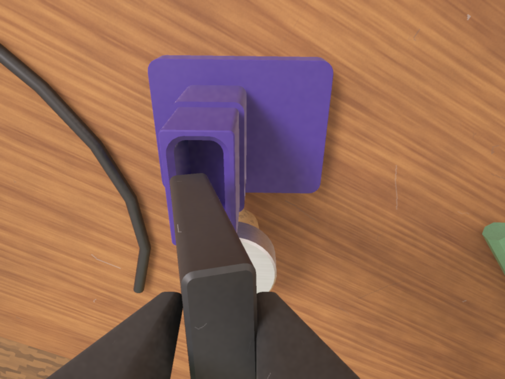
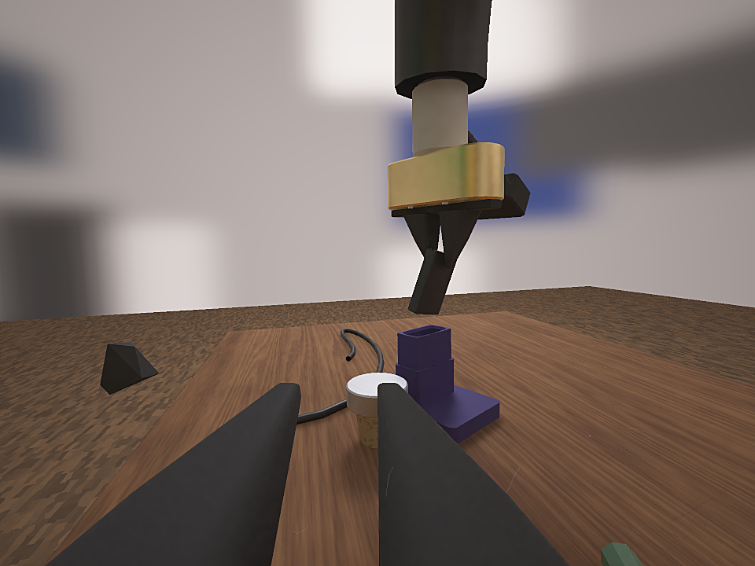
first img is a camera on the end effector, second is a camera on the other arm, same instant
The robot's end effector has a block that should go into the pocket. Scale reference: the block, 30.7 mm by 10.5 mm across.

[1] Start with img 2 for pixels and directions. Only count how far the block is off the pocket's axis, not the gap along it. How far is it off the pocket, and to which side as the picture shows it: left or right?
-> 1.0 mm to the left
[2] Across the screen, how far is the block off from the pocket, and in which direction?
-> 1.0 mm to the left
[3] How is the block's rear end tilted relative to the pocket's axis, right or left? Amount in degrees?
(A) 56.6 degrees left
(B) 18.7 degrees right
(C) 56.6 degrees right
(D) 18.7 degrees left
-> B
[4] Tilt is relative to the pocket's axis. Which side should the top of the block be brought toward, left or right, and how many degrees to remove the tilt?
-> Left, 18.7°
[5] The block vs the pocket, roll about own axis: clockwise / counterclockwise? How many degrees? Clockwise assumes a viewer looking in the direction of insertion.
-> 0.6 degrees counterclockwise
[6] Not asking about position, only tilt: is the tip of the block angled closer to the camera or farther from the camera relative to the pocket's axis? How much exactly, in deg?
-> 2.2 degrees farther
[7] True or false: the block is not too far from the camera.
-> True
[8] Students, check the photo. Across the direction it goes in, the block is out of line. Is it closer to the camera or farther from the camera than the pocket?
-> Closer
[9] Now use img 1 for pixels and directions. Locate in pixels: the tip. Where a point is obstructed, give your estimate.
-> x=192, y=224
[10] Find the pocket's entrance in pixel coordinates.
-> x=200, y=194
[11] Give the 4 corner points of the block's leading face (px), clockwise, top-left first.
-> x=171, y=177, x=205, y=174, x=211, y=267, x=181, y=271
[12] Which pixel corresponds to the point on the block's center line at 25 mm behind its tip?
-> x=203, y=268
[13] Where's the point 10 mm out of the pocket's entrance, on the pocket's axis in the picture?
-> x=195, y=210
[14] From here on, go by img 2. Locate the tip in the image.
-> x=423, y=312
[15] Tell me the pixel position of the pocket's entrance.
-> x=424, y=330
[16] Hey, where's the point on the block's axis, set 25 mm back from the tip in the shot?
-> x=432, y=283
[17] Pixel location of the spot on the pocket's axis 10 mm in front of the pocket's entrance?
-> x=424, y=318
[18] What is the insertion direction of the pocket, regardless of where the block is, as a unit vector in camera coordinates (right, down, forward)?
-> [0.03, 1.00, 0.09]
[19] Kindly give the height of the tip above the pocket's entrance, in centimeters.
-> 1.57
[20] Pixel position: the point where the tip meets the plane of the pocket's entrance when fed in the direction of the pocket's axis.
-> x=423, y=330
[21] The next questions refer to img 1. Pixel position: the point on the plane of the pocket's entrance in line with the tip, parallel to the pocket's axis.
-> x=200, y=197
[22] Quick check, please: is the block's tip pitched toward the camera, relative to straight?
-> No
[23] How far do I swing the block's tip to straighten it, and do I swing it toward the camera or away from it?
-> 15.2°, toward the camera
